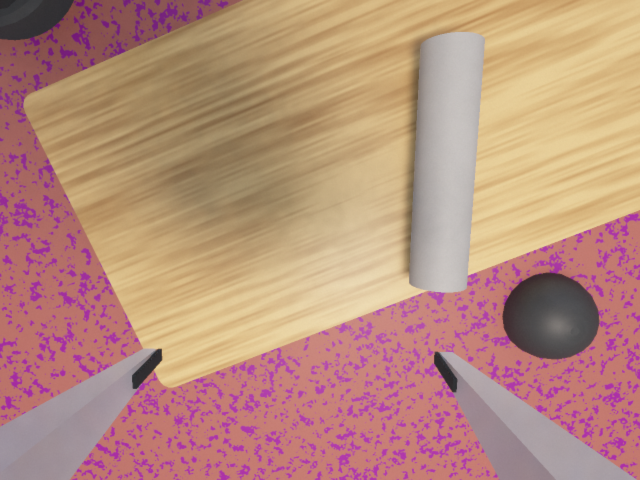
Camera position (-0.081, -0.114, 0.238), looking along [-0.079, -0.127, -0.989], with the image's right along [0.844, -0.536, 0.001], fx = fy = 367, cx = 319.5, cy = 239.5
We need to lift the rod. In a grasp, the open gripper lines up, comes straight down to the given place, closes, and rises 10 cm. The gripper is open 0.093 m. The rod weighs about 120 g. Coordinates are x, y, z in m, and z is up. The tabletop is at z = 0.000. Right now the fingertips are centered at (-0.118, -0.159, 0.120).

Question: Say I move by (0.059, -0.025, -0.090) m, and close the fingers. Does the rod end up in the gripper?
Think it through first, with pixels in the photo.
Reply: Open fingertips: (334, 266) and (495, 267)
Their height above the table: 0.030 m
Way in: clear.
The fingers overlap it by 0.004 m from their tips.
They meet a corner or a slope.
That's too steep for friction to hold.
Answer: No.

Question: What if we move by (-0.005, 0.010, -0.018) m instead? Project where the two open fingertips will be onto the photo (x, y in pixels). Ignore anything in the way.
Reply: (155, 318) and (395, 321)

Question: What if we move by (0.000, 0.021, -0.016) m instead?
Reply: (147, 290) and (393, 293)

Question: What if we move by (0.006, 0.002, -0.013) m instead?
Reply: (186, 325) and (434, 328)

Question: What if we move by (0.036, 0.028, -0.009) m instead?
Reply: (209, 227) and (475, 230)

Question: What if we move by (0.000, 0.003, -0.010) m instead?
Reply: (168, 336) and (421, 339)

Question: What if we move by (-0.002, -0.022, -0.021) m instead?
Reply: (212, 375) and (441, 377)

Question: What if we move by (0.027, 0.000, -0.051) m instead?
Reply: (253, 276) and (449, 279)

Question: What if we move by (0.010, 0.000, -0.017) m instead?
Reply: (202, 320) and (443, 323)
